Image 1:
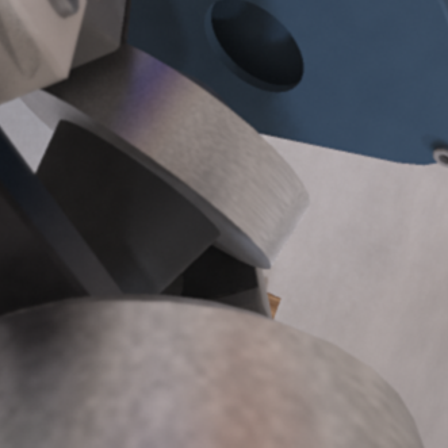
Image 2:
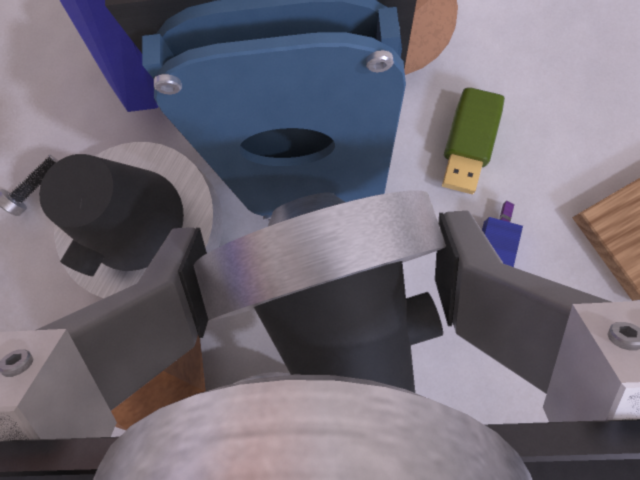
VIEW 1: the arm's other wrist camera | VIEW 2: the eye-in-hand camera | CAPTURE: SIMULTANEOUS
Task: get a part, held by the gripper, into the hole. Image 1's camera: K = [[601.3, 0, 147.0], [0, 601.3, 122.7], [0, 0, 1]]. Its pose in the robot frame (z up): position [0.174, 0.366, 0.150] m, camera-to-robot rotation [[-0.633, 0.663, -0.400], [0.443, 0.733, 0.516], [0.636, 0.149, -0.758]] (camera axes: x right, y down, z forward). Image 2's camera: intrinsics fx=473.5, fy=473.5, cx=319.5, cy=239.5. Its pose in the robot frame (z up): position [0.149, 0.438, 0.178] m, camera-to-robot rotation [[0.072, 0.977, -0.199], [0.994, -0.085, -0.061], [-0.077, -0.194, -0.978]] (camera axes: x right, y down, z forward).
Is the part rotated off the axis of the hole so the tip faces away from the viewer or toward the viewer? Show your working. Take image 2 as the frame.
If it were straight, the part would be seen about 74° from end-on
It's seen about 78° from end-on
Its tail end leans 78 - 74 = 4° away from the viewer, so its tip points toward the viewer
Final answer: toward
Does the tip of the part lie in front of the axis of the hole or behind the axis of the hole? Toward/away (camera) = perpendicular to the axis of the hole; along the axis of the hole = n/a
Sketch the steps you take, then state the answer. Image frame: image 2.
Image 2: tip at (303, 204), hole at (287, 148)
Image 1: tip at (198, 94), hole at (251, 47)
Let g be the gap along the axis, d the offset away from image 2's camera, and s the offset to the right in image 2
s ≈ 3.0 mm
In image 2 it looks 13.5 mm out along the axis: 0.92 g + 0.38 d - 0.01 s = 13.5
In image 1 it looks -1.5 mm across the axis (right is positive): -0.68 d + 0.73 s = -1.5
Solving: g = 12.5 mm, d = 5.4 mm
Final answer: behind
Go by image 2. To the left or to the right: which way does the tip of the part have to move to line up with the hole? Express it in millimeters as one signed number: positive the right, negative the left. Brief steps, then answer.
Tip at (303, 204), hole at (287, 148)
Gap along the axis ≈ 12.4 mm
Pushed straight in, it lands at (300, 156)
Its miss has a component of 12.2 px to the right
Scale that way ≈ 4.08 px/mm
Offset = 12.2 / 4.08 = 3.0 mm
Final answer: -3.0
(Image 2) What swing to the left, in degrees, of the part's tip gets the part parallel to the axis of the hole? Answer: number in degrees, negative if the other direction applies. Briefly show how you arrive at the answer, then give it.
Tip at (303, 204)
30 mm back along its center line: (340, 322)
If it were straight, that would be at (311, 328)
The difference has a component of 29.1 px to the right
At about 4.24 px/mm, that's 29.1 / 4.24 = 6.9 mm
Its tail end leans asin(6.9 / 30) = 13° that way, so its tip points to the left
Final answer: -13
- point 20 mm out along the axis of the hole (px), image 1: (190, 114)
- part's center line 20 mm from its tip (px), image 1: (139, 176)
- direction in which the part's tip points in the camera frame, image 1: [0.57, -0.79, 0.21]
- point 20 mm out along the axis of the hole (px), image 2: (292, 230)
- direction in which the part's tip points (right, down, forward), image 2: [-0.30, -0.95, 0.12]
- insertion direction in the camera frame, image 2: [-0.07, -0.98, 0.20]
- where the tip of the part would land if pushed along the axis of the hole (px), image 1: (234, 55)
